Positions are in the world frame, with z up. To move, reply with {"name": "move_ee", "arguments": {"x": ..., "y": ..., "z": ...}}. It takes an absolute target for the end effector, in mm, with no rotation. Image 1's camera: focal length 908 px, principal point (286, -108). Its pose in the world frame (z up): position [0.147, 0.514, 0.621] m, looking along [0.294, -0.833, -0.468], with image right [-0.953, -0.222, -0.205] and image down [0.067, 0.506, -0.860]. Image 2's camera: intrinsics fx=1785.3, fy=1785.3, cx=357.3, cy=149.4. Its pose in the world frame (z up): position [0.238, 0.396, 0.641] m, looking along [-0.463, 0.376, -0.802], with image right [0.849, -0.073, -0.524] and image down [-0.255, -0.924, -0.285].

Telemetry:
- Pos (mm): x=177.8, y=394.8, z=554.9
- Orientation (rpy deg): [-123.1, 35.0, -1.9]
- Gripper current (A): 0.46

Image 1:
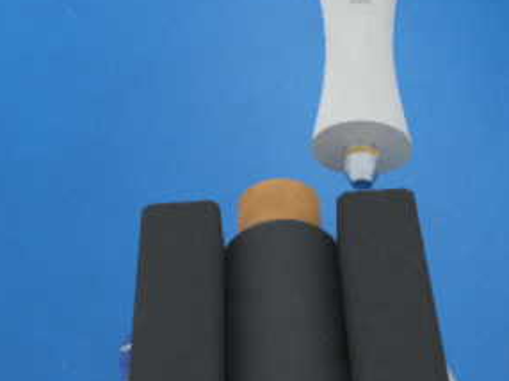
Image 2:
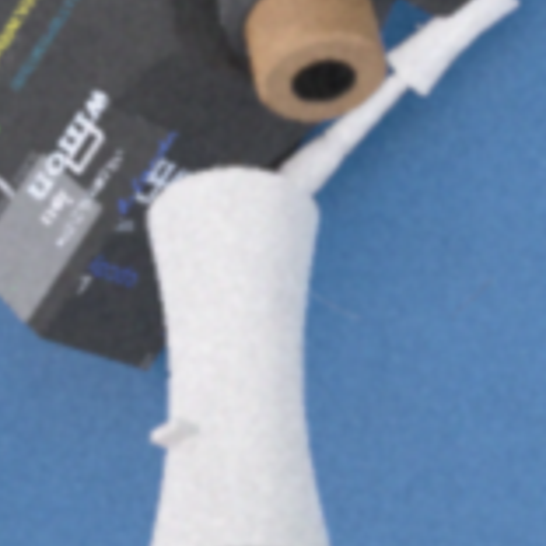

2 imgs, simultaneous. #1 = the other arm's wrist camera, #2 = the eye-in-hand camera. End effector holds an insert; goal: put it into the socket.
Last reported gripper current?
0.46 A

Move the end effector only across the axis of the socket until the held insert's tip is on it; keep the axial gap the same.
{"name": "move_ee", "arguments": {"x": 186.9, "y": 397.4, "z": 556.3}}
